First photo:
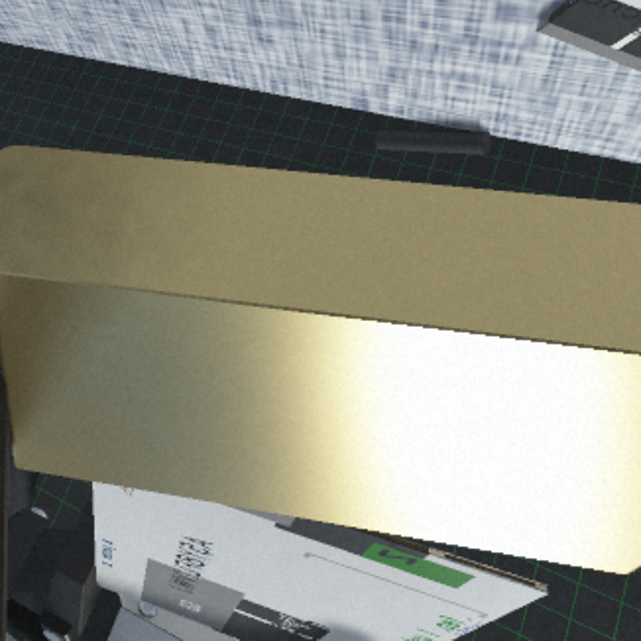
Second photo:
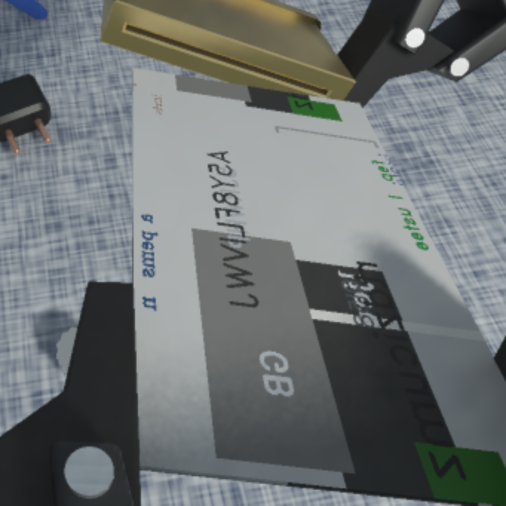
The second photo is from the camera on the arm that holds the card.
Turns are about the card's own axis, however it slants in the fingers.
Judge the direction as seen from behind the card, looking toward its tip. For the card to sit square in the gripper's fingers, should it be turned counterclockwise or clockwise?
counterclockwise
